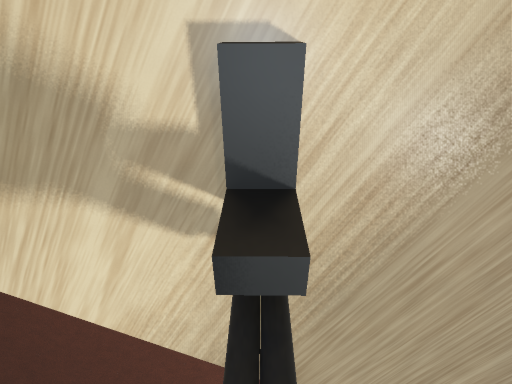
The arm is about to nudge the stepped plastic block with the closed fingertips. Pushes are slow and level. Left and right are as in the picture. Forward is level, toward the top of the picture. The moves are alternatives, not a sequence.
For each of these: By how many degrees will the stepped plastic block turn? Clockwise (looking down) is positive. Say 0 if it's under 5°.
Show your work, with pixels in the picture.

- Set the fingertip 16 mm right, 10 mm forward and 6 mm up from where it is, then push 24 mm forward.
Center of mass: (261, 174)
Path: (296, 298) to (301, 255)
Looking along the push, its line passes 16 mm right of the center of mass.
Pushing on the right turns it counterclockwise.
Answer: -8

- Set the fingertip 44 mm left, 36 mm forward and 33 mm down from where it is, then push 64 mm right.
Center of mass: (261, 174)
Path: (173, 198) to (300, 198)
Looking along the push, its line passes 19 mm right of the center of mass.
Pushing on the right turns it counterclockwise.
Answer: -53

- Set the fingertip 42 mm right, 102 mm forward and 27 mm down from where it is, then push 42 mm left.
Center of mass: (261, 174)
Path: (375, 56) to (261, 57)
Looking along the push, its line passes 46 mm right of the center of mass.
Pushing on the right turns it counterclockwise.
Answer: -28

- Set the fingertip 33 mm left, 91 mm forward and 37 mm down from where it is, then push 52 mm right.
Center of mass: (261, 174)
Path: (184, 82) to (307, 82)
Looking along the push, its line passes 35 mm left of the center of mass.
Pushing on the left turns it clockwise.
Answer: 51

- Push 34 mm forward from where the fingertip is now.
Center of mass: (261, 174)
Path: (260, 301) to (260, 245)
The line of the push goes through the center of mass.
That leaves almost no lever to turn it.
Answer: 0
